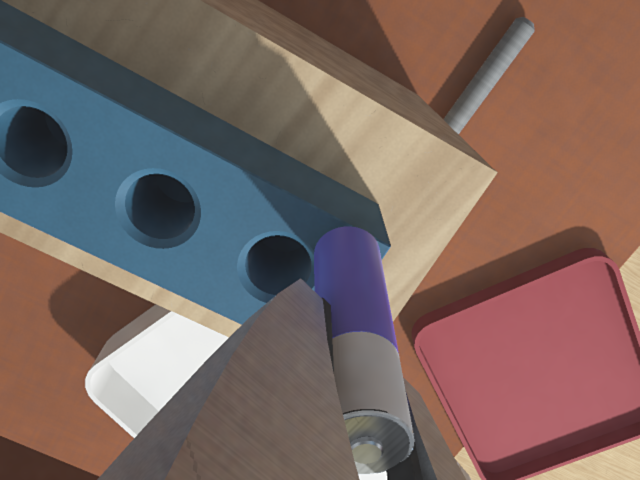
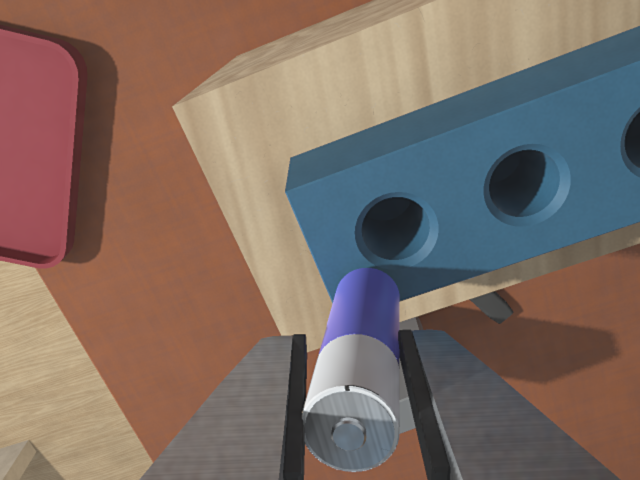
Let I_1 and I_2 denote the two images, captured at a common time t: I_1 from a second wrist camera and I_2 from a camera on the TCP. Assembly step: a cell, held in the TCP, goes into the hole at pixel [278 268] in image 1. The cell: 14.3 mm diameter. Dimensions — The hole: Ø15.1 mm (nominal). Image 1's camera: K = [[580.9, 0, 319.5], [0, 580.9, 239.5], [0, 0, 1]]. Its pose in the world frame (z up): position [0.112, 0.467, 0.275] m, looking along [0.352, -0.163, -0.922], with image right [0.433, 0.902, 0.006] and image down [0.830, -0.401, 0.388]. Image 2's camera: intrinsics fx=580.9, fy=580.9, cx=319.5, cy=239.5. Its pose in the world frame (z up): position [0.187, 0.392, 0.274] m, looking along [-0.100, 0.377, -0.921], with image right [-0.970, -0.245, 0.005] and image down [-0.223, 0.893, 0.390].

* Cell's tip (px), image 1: [346, 253]
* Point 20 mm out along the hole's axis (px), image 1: [271, 313]
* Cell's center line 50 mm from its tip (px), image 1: [365, 446]
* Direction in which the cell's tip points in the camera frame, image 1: [-0.01, -0.54, 0.84]
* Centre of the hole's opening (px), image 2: [396, 231]
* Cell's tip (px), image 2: [367, 297]
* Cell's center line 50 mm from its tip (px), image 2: [349, 431]
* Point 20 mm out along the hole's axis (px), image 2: [410, 272]
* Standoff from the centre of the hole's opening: 2.5 mm
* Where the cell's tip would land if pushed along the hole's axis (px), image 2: [366, 292]
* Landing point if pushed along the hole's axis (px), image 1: [346, 249]

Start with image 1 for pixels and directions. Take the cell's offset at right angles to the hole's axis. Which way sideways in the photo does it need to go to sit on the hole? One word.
left

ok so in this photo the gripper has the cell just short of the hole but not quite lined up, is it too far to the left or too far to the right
too far to the right

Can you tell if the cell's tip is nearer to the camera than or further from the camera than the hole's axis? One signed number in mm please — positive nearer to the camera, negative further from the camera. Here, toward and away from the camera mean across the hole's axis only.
+5.1

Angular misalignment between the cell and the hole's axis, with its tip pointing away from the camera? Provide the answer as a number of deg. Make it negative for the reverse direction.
-10

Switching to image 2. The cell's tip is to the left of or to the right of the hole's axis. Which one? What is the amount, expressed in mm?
Left, 9.6 mm

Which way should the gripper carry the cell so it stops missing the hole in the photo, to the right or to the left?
It should carry it to the right.

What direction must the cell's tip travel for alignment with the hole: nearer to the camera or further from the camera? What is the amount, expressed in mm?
Nearer, 12.8 mm
